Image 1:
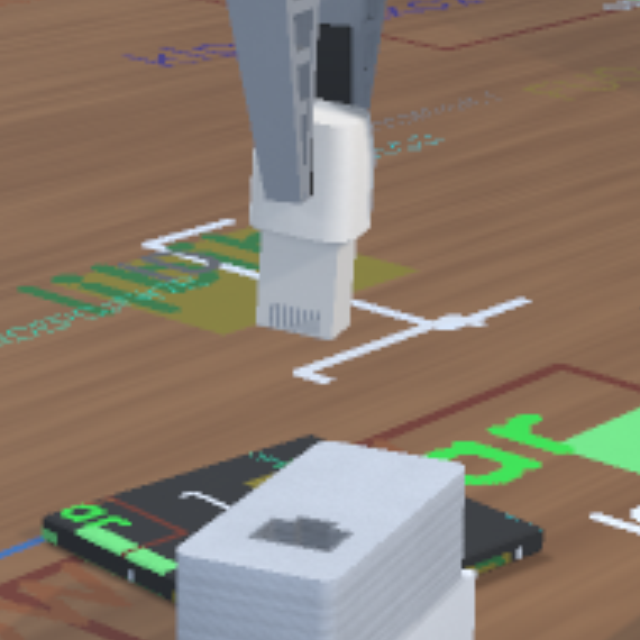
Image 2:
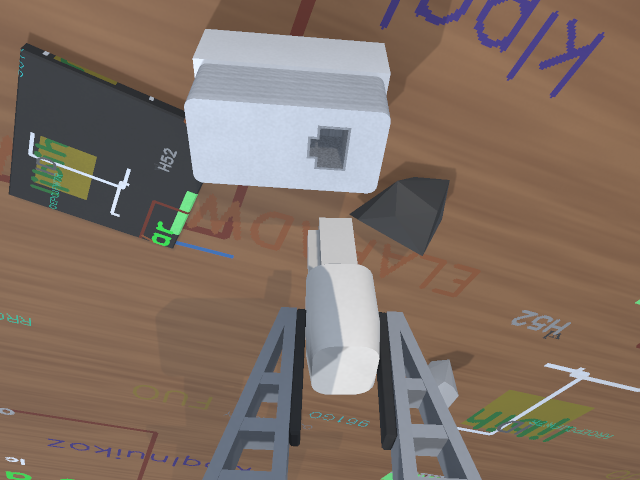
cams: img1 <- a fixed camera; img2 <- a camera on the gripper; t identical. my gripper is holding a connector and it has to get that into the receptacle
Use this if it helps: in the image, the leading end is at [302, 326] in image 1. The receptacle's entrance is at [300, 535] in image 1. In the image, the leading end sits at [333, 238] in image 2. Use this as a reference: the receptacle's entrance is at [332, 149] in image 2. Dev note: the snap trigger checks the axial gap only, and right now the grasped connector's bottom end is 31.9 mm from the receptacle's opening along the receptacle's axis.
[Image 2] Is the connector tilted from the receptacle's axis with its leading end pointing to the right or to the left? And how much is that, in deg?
Left, 2°
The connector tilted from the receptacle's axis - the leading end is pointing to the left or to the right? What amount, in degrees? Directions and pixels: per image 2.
Left, 2°
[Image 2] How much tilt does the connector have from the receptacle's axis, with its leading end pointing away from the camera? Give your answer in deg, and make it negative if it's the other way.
+4
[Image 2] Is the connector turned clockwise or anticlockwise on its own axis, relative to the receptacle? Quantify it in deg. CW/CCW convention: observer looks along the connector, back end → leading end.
Anticlockwise, 2°
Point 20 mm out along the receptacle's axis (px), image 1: [302, 405]
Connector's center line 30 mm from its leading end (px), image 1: [316, 125]
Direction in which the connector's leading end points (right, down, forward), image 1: [-0.11, 0.95, 0.31]
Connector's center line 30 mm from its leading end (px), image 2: [343, 360]
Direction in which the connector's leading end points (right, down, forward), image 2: [-0.03, -0.66, 0.75]
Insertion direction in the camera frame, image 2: [0.01, -0.71, 0.70]
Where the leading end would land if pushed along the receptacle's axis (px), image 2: [332, 149]
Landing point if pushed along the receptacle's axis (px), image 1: [299, 534]
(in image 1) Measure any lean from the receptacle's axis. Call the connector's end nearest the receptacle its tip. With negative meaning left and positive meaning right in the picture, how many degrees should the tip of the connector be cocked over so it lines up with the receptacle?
3°
